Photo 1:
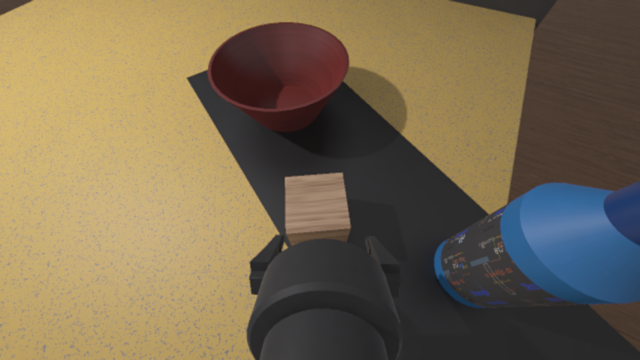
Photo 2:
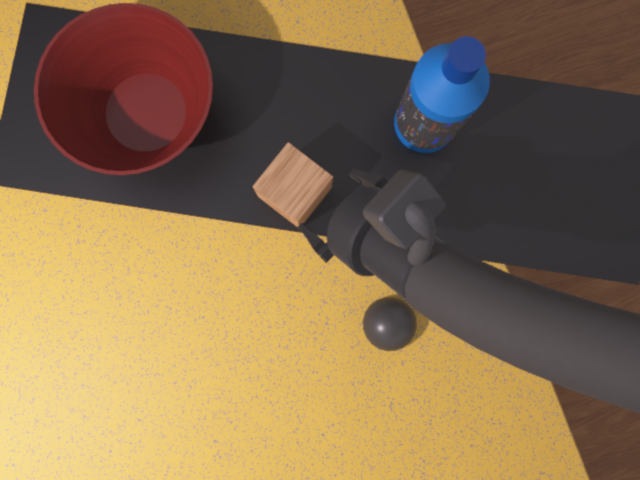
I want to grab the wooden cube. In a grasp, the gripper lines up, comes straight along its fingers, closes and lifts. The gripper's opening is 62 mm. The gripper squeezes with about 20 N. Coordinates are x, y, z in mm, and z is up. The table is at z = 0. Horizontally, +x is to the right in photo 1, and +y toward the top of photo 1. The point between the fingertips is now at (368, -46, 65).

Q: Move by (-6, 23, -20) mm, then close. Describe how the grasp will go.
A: It's held firmly, and lifts cleanly.

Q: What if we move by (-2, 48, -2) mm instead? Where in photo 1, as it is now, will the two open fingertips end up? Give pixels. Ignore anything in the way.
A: (287, 183) and (357, 184)

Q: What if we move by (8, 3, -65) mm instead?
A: (301, 252) and (363, 253)

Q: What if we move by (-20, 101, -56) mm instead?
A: (280, 166) and (332, 167)

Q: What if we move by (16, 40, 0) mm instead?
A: (306, 191) and (379, 192)

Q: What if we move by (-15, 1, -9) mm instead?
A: (267, 239) and (344, 240)

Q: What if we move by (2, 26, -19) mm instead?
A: (292, 214) and (362, 215)

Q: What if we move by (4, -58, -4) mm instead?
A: (285, 325) and (378, 327)

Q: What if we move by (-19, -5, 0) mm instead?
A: (259, 244) and (340, 245)
